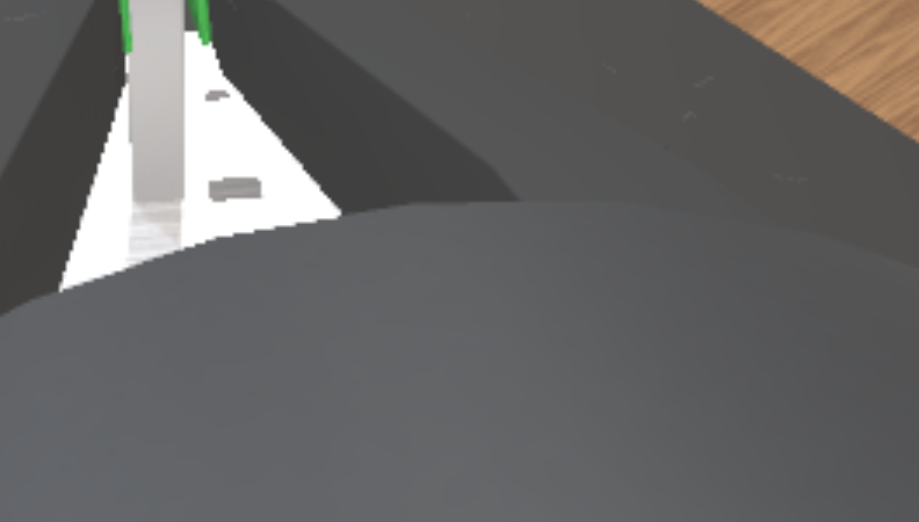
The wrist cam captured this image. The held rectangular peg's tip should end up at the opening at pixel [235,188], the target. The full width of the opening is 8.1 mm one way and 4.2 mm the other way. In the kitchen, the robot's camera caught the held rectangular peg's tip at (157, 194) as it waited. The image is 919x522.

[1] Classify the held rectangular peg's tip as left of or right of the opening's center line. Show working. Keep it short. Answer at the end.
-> Tip at (157, 194), opening at (235, 188)
Gap along the axis ≈ 0.3 mm
Pushed straight in, it lands at (158, 195)
Its miss has a component of 77.3 px left
Scale that way ≈ 6.63 px/mm
Offset = 77.3 / 6.63 = 11.7 mm
Answer: left
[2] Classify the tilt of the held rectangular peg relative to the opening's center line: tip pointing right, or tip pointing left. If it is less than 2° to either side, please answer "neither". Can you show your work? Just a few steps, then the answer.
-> Tip at (157, 194)
30 mm back along its center line: (154, 48)
If it were straight, that would be at (149, 53)
The difference has a component of 5.4 px right
At about 7.23 px/mm, that's 5.4 / 7.23 = 0.7 mm
Its back end leans asin(0.7 / 30) = 1° that way, so its tip points left
Answer: neither
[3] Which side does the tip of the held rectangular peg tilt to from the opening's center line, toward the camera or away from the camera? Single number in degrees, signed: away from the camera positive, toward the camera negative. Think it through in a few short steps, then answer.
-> Tip at (157, 194)
30 mm back along its center line: (154, 48)
If it were straight, that would be at (149, 53)
The difference has a component of 5.4 px away from the camera
At about 5.27 px/mm, that's 5.4 / 5.27 = 1.0 mm
Its back end leans asin(1.0 / 30) = 2° that way, so its tip points toward the camera
Answer: -2
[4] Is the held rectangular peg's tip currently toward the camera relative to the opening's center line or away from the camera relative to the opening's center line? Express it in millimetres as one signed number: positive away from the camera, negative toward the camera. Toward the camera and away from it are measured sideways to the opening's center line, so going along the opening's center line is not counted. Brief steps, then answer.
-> Tip at (157, 194), opening at (235, 188)
Gap along the axis ≈ 0.3 mm
Pushed straight in, it lands at (158, 195)
Its miss has a component of 6.6 px toward the camera
Scale that way ≈ 5.44 px/mm
Offset = 6.6 / 5.44 = 1.2 mm
Answer: -1.2
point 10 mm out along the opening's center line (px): (234, 144)
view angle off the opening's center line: 38°
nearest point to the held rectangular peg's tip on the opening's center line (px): (235, 187)
